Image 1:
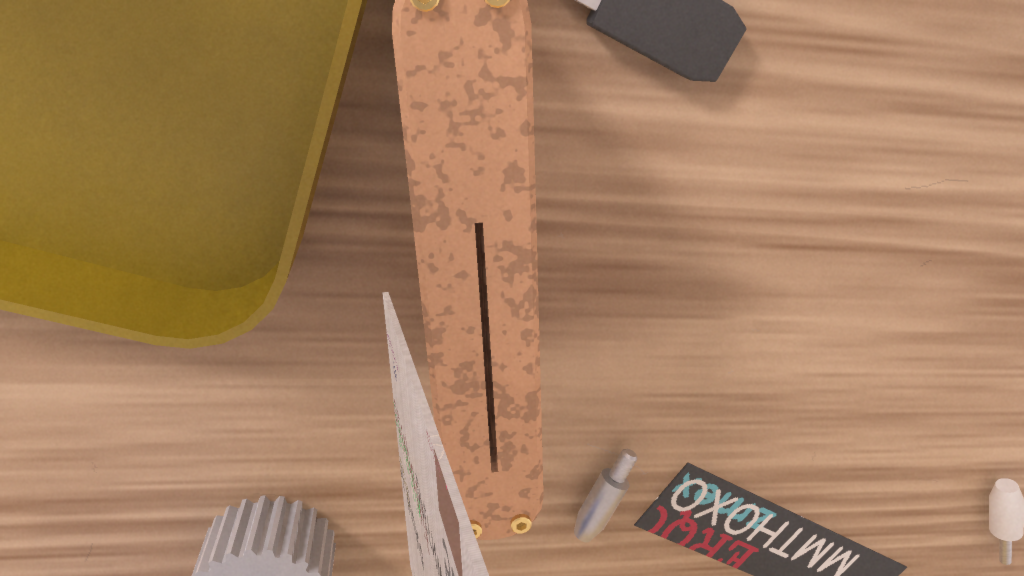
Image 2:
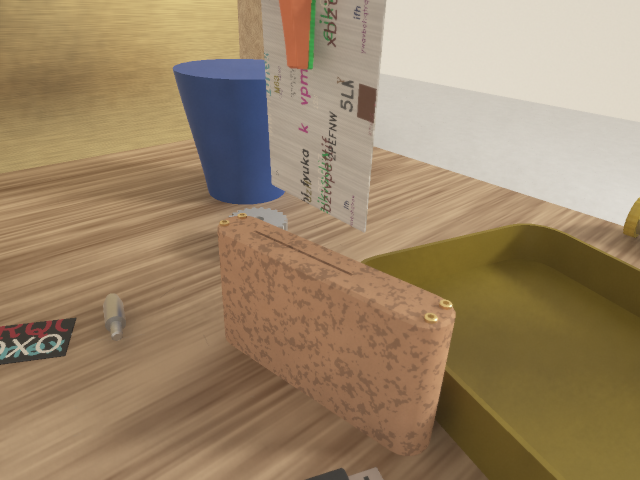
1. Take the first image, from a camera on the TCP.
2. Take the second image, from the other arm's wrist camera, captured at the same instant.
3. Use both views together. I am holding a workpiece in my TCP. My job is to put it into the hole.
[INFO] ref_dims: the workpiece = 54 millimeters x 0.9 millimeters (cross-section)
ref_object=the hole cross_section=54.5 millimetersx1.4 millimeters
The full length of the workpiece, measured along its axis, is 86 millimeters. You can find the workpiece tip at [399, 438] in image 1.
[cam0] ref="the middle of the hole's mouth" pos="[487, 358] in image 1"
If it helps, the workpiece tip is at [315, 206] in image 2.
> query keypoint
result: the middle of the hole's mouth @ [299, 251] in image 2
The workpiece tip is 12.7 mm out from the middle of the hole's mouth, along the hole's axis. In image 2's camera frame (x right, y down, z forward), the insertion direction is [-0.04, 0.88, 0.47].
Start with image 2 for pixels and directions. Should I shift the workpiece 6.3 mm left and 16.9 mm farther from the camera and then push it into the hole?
No. That move goes the wrong way. Swing the workpiece's rear end 10° farther from the camera, pivoting on its tip. Move the workpiece 6.3 mm left and 16.9 mm closer to the camera. Then slide it straight in.

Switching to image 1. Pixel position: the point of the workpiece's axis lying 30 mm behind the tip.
[428, 552]

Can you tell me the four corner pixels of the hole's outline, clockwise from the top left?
[474, 228], [483, 227], [498, 468], [491, 469]

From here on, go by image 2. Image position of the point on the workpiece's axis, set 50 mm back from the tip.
[316, 93]

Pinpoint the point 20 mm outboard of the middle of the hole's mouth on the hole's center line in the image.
[300, 206]

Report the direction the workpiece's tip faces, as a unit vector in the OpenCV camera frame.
[-0.02, 0.78, 0.63]

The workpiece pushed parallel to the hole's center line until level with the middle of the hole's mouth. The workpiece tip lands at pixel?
[314, 233]

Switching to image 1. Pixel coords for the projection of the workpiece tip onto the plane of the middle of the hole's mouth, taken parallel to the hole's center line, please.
[400, 396]

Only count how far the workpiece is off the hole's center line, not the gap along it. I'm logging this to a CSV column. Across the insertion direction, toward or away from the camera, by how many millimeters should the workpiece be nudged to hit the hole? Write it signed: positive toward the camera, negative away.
6.5

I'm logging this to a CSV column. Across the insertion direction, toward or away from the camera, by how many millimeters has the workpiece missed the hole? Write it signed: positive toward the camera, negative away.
-6.5

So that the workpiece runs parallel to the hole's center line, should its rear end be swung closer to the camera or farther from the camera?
farther

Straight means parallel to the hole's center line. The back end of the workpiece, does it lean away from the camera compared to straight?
No
